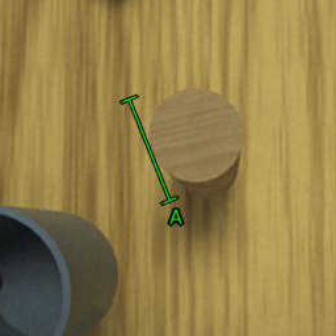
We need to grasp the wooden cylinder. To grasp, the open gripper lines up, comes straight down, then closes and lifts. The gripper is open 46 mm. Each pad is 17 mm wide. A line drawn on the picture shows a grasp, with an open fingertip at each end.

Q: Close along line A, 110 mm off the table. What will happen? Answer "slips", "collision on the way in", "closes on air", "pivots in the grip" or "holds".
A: closes on air
